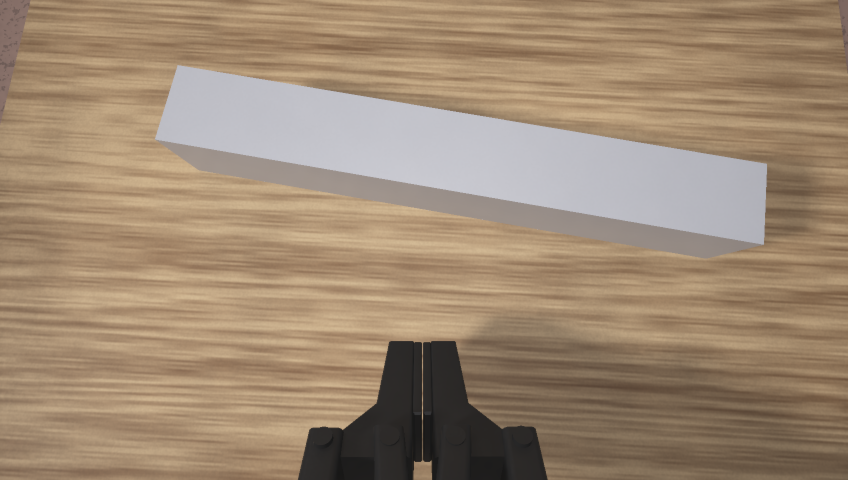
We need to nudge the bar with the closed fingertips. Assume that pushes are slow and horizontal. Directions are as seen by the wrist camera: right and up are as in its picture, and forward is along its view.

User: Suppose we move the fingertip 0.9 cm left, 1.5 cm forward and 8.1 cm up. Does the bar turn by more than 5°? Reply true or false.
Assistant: true
